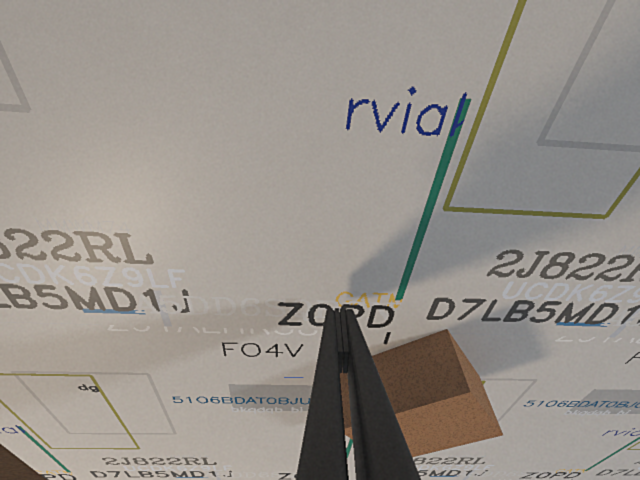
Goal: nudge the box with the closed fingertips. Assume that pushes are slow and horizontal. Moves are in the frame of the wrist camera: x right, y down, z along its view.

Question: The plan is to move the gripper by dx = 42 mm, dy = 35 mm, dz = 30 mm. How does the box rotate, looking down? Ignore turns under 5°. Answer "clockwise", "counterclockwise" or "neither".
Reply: clockwise

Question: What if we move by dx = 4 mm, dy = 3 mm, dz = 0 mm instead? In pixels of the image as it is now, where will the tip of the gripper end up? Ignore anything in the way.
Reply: (348, 325)
